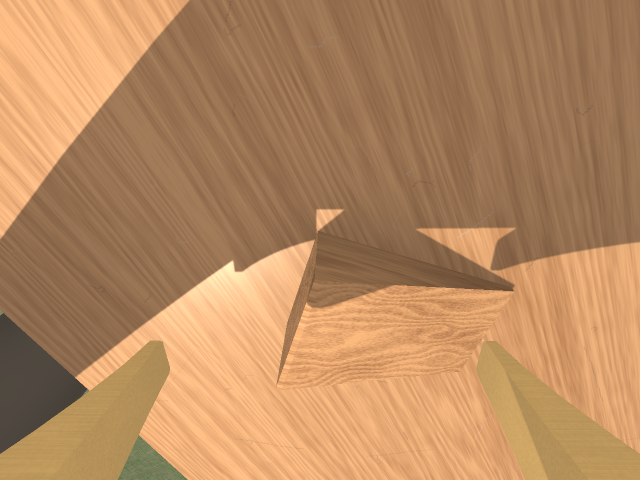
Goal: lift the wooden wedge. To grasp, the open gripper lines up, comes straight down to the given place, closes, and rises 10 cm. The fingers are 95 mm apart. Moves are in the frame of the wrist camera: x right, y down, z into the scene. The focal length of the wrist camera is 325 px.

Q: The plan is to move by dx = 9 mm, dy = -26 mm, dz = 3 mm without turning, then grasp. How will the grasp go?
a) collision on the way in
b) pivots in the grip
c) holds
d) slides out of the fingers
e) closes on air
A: d

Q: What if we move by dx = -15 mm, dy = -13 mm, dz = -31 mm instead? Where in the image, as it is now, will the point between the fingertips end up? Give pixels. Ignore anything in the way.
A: [250, 344]
